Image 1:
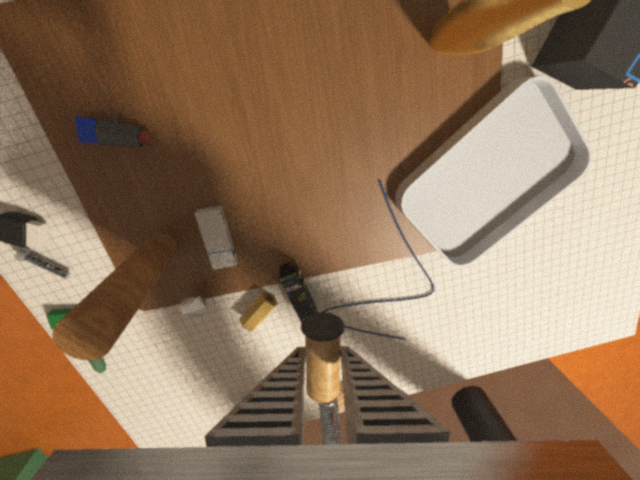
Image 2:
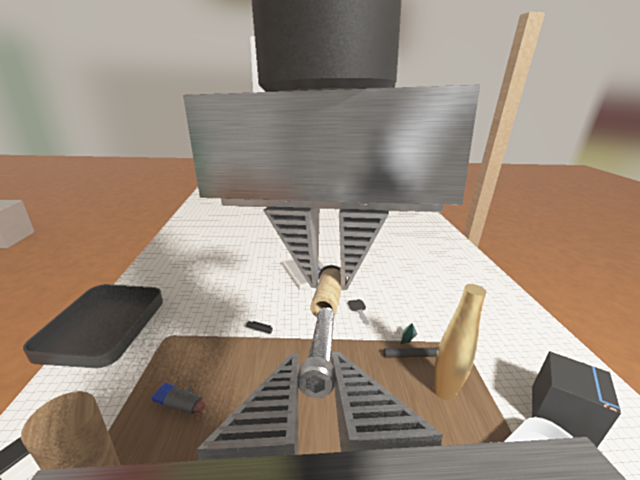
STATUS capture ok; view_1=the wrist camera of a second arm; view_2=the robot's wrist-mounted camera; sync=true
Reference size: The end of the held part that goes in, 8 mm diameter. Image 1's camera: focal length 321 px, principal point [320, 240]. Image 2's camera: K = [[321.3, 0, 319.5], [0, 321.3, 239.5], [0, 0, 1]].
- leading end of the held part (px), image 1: [327, 397]
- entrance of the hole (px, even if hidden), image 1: [322, 388]
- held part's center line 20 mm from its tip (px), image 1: [331, 438]
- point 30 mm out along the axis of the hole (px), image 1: [322, 443]
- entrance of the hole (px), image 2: [323, 308]
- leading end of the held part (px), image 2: [326, 315]
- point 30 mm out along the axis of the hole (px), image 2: [310, 353]
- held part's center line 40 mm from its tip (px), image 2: [317, 373]
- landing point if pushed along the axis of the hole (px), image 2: [327, 309]
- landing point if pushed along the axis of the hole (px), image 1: [327, 388]
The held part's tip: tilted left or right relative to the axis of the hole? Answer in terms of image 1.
left
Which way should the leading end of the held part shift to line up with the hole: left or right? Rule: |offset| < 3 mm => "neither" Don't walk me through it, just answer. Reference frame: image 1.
neither
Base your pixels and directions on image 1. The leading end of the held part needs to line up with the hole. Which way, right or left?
left
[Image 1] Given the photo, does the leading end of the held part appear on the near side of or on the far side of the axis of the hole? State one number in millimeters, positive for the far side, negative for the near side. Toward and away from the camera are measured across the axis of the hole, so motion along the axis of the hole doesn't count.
0
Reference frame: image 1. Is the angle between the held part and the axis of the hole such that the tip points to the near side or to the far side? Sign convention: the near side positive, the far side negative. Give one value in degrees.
-7
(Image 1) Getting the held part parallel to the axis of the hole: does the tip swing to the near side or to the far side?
near side
